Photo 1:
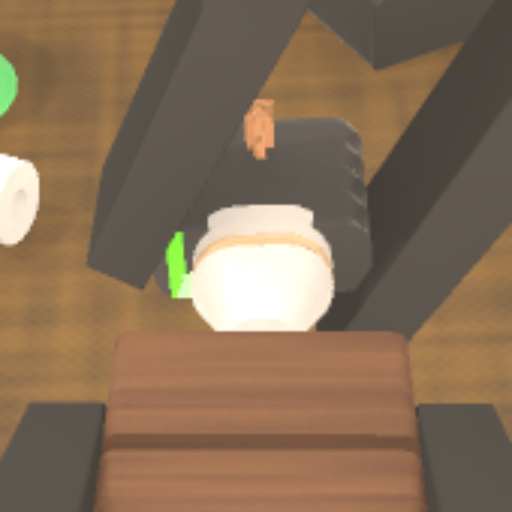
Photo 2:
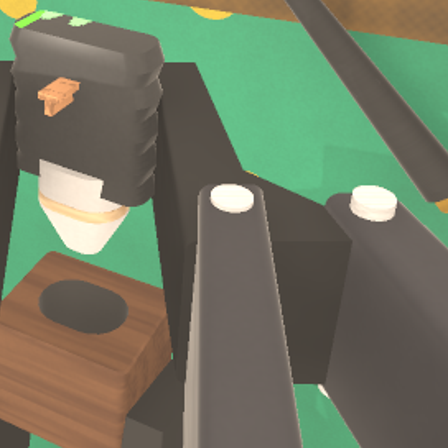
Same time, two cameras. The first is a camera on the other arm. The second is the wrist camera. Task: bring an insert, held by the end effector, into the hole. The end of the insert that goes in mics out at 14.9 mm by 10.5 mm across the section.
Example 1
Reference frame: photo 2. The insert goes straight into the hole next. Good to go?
No. Roll the insert 3.2° anticlockwise, as seen from its back end. Then guide it straight in.

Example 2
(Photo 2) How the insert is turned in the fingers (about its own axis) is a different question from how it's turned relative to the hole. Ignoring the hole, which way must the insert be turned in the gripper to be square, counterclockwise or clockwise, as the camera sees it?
It must be turned counterclockwise in the gripper.

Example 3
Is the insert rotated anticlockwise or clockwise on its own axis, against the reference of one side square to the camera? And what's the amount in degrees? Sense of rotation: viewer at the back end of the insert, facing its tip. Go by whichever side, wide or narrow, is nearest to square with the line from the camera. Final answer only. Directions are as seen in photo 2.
31.6° clockwise
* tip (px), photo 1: [261, 337]
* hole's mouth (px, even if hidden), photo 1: [260, 422]
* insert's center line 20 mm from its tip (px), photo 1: [262, 228]
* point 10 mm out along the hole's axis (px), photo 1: [261, 357]
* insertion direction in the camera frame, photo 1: [0.00, 0.67, -0.75]
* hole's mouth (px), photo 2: [83, 305]
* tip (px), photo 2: [83, 243]
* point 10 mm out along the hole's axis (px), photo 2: [83, 258]
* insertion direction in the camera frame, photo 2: [-0.01, 0.90, 0.44]
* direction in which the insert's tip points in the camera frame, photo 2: [-0.01, 0.90, 0.44]
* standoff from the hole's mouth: 13.2 mm
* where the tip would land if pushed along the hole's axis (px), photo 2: [83, 306]
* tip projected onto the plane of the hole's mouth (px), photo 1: [261, 421]

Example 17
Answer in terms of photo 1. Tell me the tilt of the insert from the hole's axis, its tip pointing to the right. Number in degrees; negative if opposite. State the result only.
0.0

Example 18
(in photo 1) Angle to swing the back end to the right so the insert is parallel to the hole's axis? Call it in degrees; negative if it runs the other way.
0.0
